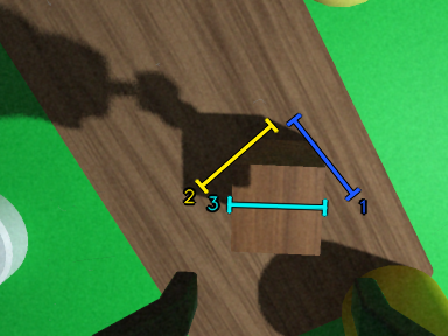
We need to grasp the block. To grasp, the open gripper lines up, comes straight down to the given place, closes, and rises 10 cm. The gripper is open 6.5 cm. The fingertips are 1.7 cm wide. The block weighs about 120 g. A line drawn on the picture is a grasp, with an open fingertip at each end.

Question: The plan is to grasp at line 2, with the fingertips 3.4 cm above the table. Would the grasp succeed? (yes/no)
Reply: no
